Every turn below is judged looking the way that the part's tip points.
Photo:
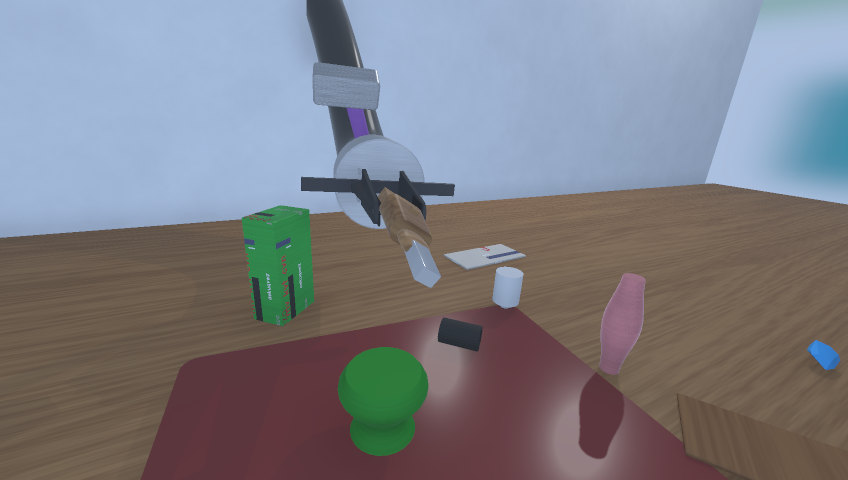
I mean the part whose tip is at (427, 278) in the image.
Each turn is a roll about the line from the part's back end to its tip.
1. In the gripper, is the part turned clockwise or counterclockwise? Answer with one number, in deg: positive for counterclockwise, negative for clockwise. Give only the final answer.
+32

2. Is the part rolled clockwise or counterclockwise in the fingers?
counterclockwise
